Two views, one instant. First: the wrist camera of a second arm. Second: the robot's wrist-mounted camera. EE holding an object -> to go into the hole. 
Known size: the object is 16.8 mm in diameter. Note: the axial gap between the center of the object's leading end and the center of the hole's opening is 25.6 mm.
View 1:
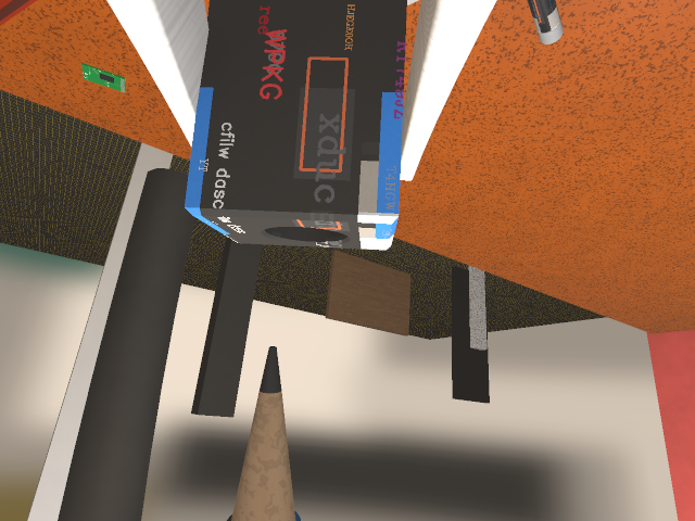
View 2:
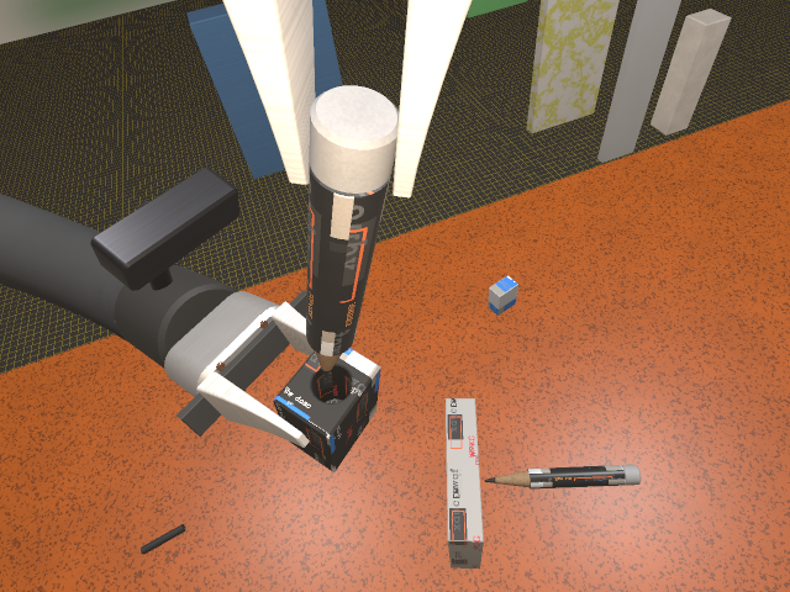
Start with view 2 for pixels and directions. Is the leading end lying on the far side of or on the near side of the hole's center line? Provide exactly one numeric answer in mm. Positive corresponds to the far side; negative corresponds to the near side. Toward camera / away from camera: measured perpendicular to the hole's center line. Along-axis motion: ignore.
-6
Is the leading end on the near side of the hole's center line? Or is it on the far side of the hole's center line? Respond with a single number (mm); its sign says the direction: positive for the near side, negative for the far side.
6
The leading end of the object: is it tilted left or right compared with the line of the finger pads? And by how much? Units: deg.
left, 6 deg
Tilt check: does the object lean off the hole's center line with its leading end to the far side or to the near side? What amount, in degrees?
far side, 4 deg
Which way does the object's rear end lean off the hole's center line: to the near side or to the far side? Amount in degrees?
near side, 4 deg
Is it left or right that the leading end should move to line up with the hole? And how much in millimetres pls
right, 2 mm
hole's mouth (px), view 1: (306, 236)
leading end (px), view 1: (272, 346)
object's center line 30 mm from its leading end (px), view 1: (265, 480)
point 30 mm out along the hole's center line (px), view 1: (296, 369)
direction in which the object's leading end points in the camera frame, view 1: [0.04, -1.00, 0.05]
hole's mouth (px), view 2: (332, 383)
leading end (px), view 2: (325, 374)
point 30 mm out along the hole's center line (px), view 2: (329, 354)
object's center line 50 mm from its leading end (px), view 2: (332, 319)
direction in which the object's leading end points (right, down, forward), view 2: [-0.17, 0.51, 0.85]
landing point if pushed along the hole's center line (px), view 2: (328, 396)
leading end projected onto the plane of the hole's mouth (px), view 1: (281, 237)
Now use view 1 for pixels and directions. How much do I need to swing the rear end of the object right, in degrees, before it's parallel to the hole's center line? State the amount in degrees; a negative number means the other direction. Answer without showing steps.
-2
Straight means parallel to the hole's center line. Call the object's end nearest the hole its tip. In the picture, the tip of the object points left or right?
left
